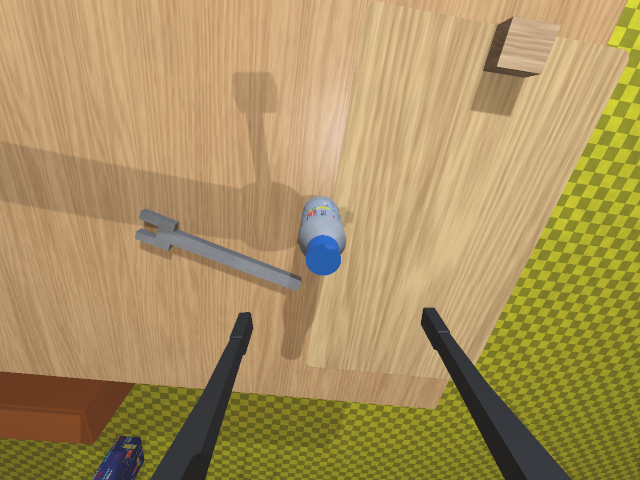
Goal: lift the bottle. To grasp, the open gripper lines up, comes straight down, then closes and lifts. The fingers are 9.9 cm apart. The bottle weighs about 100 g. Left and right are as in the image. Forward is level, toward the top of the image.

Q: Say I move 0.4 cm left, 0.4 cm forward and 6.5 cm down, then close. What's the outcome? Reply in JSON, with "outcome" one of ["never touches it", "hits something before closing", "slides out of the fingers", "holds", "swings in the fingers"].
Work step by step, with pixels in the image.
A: Open fingertips: (264, 261) and (387, 258)
Their height above the table: 11.4 cm
Way in: clear.
The fingers overlap it by 0.4 cm from their tips.
Width at the pads: 2.7 cm
Once gripped, the pads press on it head-on.
Weight: about 100 g
Center of mass: (321, 229), 0.2 cm horizontally from the middle of where it's gripped
The pads can hold that.
Answer: {"outcome": "holds"}
